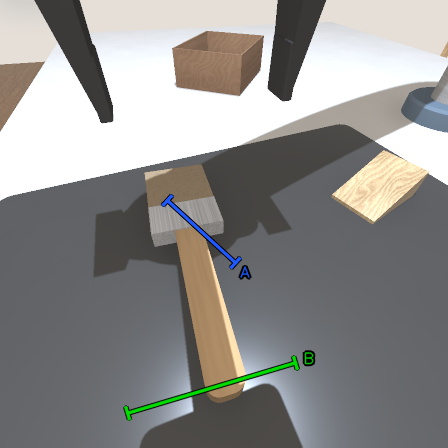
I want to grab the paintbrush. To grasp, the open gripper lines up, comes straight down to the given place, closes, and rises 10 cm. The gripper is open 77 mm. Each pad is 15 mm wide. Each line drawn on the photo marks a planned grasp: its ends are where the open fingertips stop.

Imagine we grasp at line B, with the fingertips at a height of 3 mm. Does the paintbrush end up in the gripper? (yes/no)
yes
